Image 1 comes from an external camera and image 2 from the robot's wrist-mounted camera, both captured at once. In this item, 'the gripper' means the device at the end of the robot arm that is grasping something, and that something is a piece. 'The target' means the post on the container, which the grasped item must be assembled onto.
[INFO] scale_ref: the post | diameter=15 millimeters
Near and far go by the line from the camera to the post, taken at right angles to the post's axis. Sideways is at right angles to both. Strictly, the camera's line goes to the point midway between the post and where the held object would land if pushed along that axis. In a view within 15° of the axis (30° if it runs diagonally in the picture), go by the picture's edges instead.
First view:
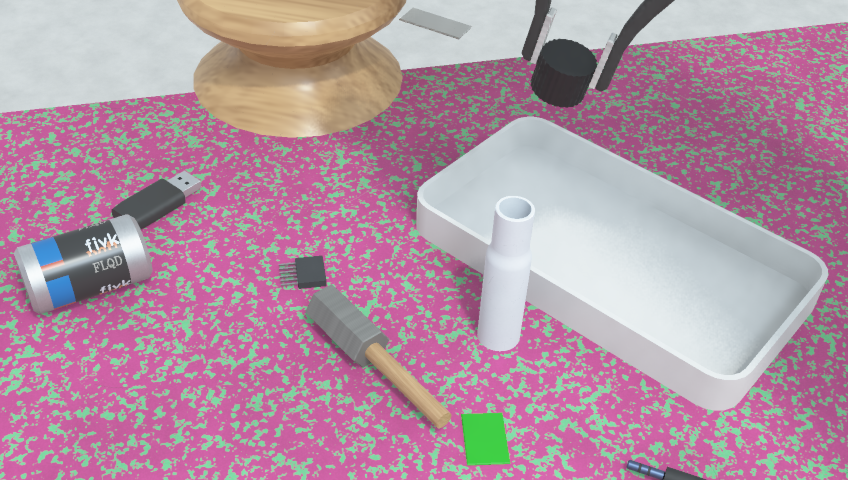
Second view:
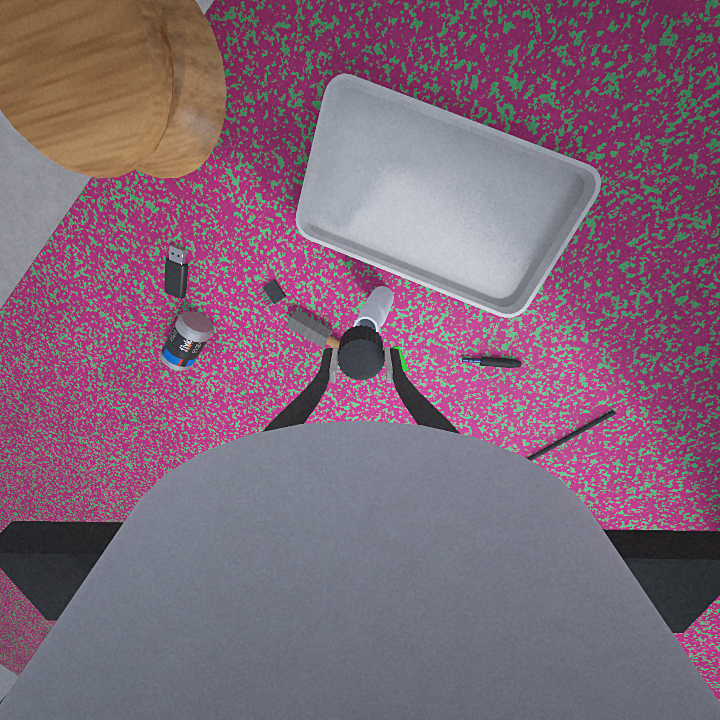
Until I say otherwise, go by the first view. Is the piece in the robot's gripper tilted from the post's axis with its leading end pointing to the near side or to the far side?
Far side
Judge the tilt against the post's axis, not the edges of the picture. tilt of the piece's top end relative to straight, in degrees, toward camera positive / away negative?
+6°
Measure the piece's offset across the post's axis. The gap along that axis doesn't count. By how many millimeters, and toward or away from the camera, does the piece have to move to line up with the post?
8.6 mm toward the camera.
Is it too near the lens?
No
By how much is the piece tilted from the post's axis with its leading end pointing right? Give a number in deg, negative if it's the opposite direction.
-10
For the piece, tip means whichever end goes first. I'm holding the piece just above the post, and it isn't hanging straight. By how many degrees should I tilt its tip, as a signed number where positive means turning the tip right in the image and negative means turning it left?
10°
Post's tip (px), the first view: (515, 208)
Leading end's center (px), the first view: (557, 88)
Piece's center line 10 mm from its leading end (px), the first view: (565, 66)
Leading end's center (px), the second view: (361, 345)
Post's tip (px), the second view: (365, 328)
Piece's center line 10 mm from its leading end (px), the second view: (361, 355)
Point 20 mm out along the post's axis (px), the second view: (358, 341)
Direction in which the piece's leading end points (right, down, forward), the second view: [0.02, -0.49, 0.87]
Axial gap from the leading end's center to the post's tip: 0.0490 m
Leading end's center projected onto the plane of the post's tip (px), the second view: (377, 312)
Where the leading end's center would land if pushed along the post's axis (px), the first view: (540, 196)
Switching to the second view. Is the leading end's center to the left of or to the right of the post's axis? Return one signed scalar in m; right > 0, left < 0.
0.0019
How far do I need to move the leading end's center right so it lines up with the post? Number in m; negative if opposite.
-0.0019
